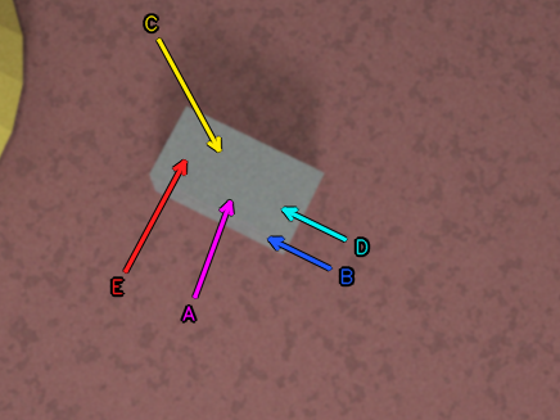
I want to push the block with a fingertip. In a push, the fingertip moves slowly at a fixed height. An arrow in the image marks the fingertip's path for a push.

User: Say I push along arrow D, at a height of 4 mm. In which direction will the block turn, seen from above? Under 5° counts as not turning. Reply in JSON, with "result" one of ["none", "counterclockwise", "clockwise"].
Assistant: {"result": "none"}
